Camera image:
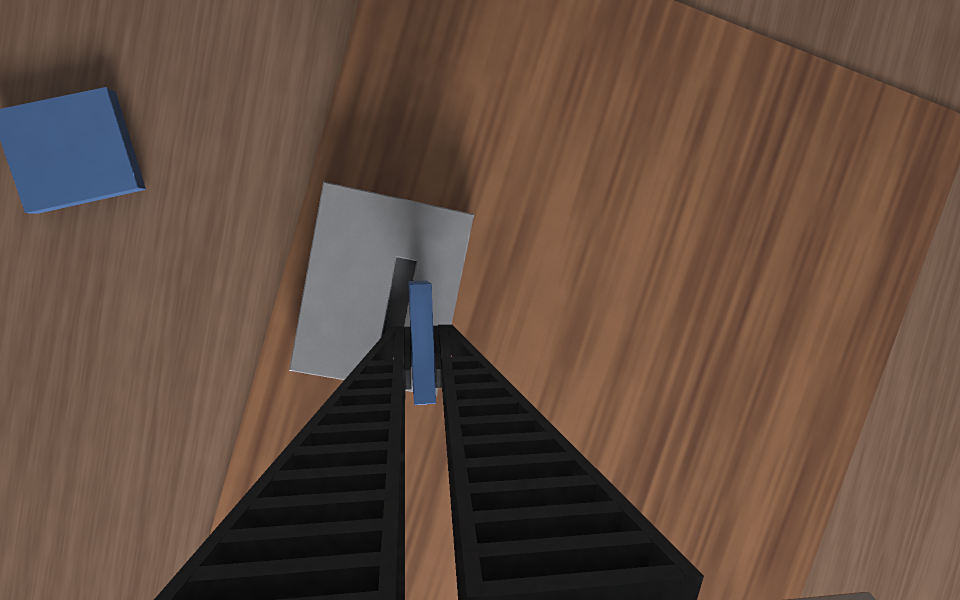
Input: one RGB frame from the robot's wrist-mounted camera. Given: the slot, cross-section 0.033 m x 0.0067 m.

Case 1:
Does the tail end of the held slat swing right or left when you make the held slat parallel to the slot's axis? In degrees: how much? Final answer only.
left, 1°
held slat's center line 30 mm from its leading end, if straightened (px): (420, 348)
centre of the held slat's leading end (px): (419, 330)
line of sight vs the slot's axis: 8°
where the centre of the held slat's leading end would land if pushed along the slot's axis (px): (419, 328)
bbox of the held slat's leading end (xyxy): [408, 280, 430, 379]
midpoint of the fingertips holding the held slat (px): (421, 335)
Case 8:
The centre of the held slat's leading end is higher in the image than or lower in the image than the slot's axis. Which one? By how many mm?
lower, 7 mm
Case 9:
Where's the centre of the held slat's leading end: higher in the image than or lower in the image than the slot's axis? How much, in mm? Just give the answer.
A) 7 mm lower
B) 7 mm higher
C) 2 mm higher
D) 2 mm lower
A
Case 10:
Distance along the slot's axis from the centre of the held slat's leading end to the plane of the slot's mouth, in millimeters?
Hard to tell from nearly end-on: about 0 to 19 mm. A side view would settle it.
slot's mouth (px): (397, 308)
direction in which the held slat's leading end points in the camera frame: [-0.13, -0.05, 0.99]
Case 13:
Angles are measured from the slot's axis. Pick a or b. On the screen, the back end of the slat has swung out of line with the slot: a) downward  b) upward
b
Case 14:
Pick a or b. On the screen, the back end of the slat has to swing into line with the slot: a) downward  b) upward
a
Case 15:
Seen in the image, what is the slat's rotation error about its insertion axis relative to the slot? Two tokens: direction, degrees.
anticlockwise 13
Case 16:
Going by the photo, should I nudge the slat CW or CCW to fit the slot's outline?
Nudge it 13° CW.
